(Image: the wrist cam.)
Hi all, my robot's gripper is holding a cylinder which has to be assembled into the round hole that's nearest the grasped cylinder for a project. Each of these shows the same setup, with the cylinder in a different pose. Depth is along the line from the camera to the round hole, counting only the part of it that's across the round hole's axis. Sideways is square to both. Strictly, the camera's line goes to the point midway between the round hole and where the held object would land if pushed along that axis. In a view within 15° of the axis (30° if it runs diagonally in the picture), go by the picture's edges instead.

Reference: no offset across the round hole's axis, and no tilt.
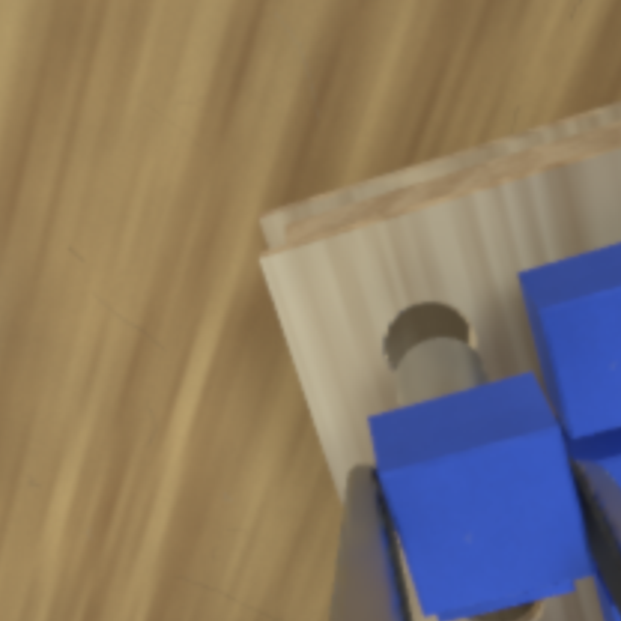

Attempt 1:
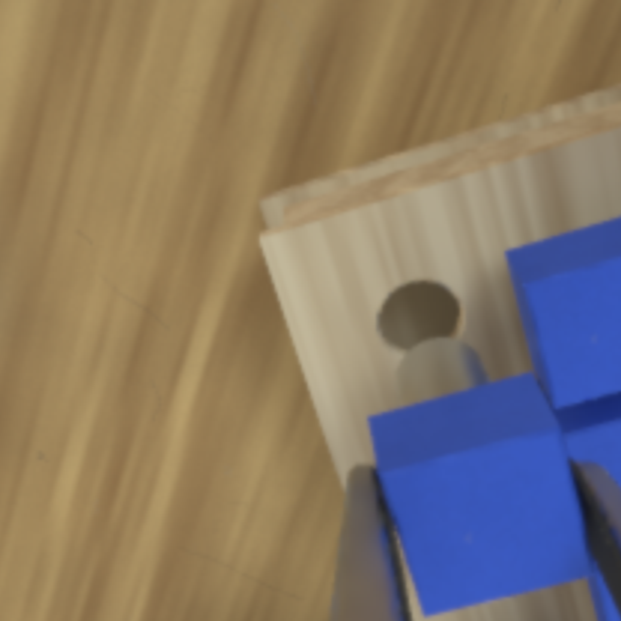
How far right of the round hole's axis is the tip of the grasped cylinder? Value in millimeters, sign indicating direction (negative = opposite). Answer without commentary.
0
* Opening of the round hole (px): [420, 320]
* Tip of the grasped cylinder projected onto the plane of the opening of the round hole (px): [420, 320]
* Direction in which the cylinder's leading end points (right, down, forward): [0.05, -0.41, 0.91]

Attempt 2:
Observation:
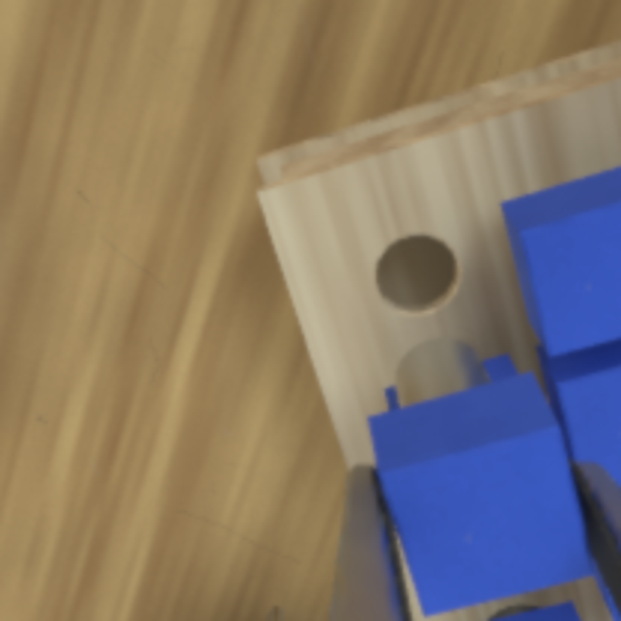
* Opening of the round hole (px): [417, 275]
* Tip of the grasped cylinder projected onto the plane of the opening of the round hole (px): [417, 310]
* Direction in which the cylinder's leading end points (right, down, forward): [0.05, -0.41, 0.91]

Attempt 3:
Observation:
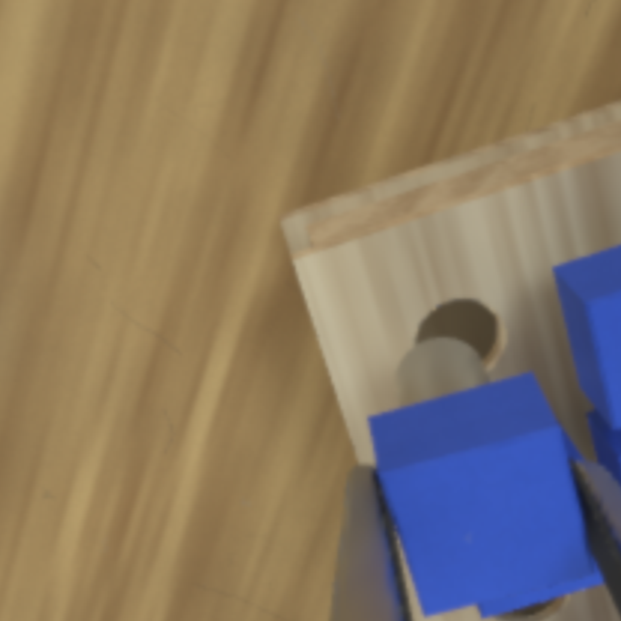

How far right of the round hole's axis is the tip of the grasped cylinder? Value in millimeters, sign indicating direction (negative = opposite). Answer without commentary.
-5
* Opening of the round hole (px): [459, 341]
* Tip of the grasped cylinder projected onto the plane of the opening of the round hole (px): [421, 343]
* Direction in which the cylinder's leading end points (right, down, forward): [0.05, -0.41, 0.91]

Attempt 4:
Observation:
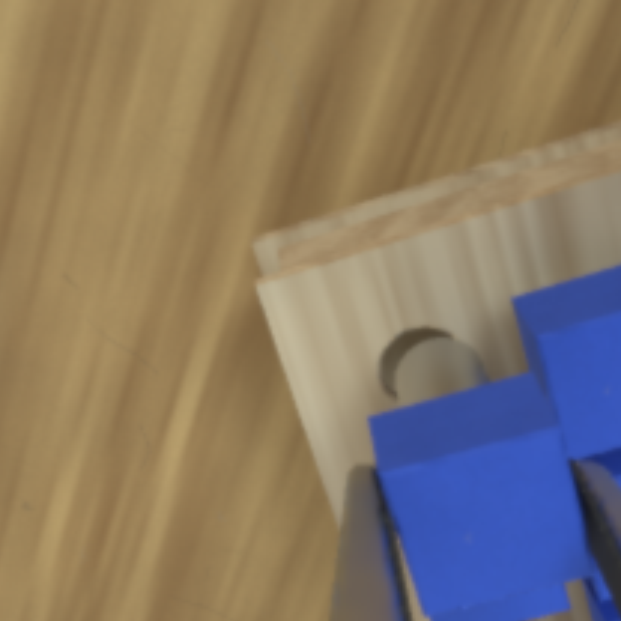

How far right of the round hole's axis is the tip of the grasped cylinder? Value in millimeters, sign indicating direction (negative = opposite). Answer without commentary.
2
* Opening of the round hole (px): [423, 367]
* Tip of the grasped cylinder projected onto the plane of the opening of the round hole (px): [425, 342]
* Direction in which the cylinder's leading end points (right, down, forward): [0.05, -0.41, 0.91]

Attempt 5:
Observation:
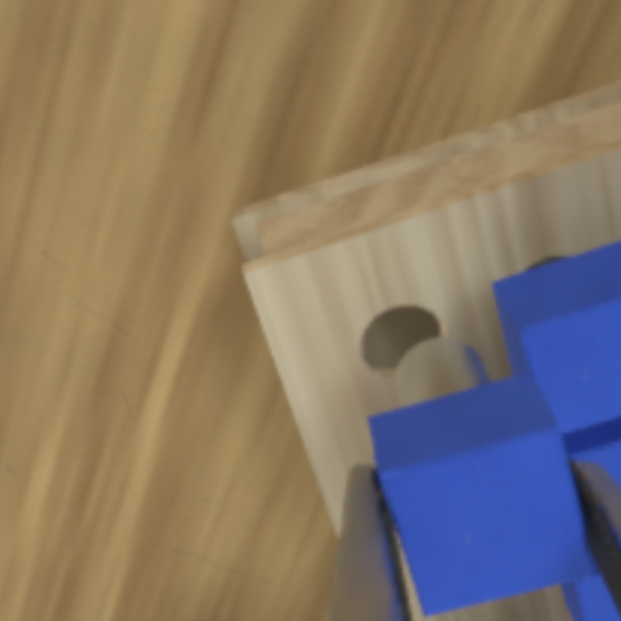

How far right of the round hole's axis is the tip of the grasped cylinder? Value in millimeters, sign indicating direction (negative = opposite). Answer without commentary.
3
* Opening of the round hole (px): [403, 343]
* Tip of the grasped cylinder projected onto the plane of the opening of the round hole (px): [409, 309]
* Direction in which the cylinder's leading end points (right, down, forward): [0.05, -0.41, 0.91]

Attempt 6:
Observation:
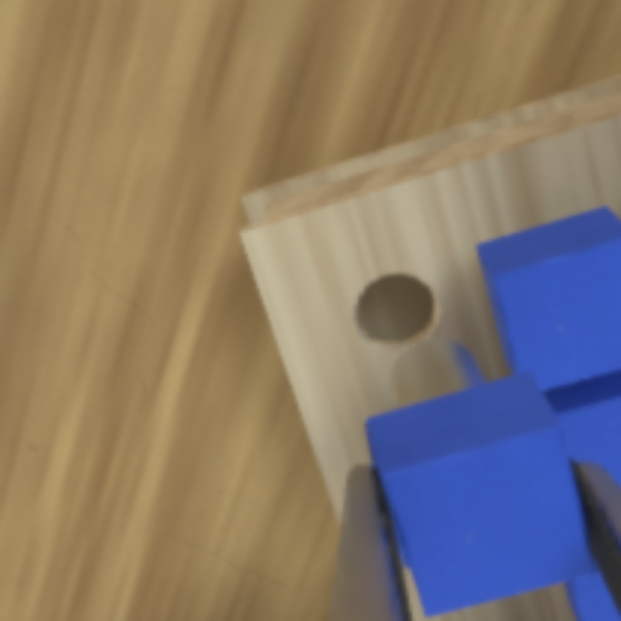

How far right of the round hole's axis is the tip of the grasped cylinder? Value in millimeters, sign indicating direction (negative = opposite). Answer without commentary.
2
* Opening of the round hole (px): [396, 312]
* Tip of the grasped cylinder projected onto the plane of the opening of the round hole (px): [410, 305]
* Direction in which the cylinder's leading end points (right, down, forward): [0.02, -0.40, 0.92]

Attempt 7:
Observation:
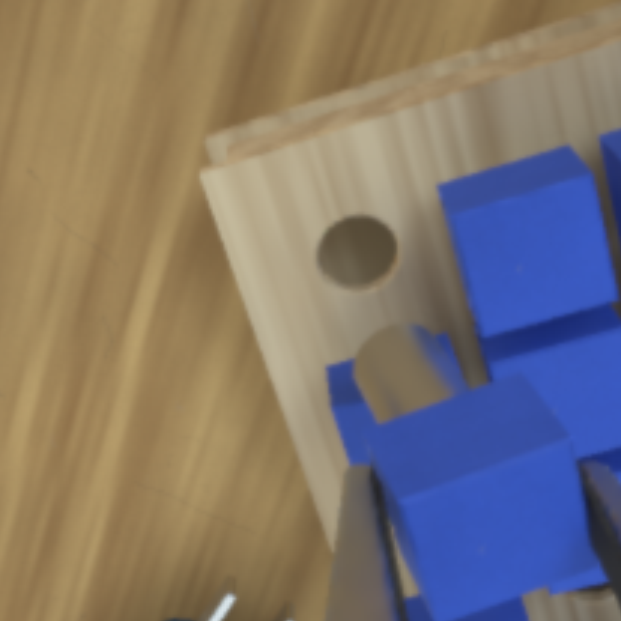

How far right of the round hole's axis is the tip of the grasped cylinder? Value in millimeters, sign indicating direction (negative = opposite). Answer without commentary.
2
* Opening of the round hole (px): [358, 255]
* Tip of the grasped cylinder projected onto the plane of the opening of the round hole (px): [375, 278]
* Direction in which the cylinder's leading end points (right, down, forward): [-0.16, -0.49, 0.86]
